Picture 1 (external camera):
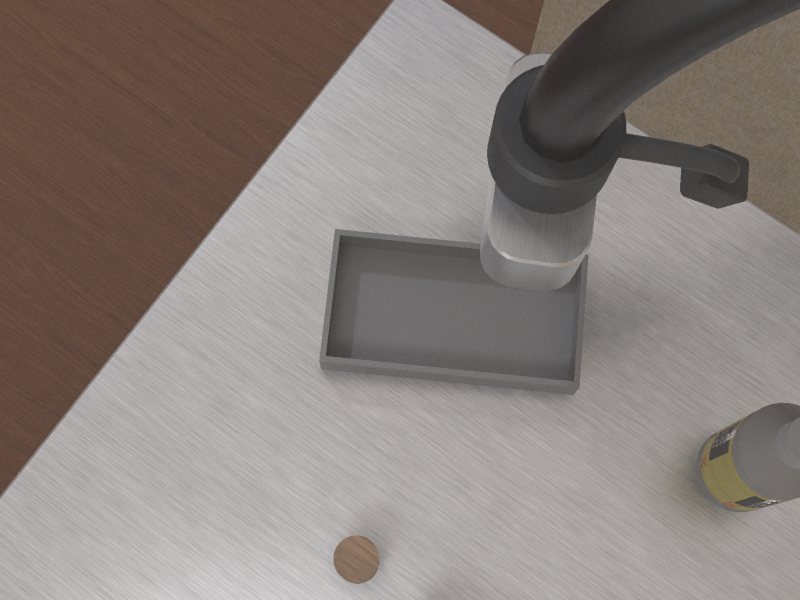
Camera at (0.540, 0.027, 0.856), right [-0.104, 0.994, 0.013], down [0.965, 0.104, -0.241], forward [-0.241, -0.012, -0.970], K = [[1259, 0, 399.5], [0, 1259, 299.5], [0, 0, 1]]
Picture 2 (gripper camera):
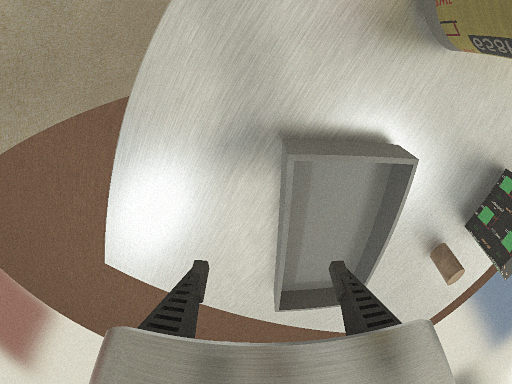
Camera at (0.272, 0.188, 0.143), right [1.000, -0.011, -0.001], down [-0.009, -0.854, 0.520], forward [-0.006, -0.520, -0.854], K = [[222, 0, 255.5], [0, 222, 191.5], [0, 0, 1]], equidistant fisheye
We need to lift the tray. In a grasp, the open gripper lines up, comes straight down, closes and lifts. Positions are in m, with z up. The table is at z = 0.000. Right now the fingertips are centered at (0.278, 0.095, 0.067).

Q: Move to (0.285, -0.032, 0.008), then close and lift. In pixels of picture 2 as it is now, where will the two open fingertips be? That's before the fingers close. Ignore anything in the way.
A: (240, 296) and (298, 295)

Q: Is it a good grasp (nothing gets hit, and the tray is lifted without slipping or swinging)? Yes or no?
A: No

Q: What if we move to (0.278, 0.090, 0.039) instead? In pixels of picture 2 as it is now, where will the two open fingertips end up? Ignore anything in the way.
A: (216, 236) and (318, 237)

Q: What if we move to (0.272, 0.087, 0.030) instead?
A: (209, 229) and (305, 231)

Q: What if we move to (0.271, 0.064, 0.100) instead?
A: (197, 340) and (316, 341)

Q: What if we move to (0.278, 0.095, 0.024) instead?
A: (219, 216) and (314, 218)

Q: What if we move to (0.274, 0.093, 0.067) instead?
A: (202, 266) and (321, 267)

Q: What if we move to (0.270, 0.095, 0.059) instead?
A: (197, 253) and (313, 255)

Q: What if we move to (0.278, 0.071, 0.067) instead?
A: (215, 289) and (321, 288)

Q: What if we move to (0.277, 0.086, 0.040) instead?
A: (215, 241) and (315, 242)
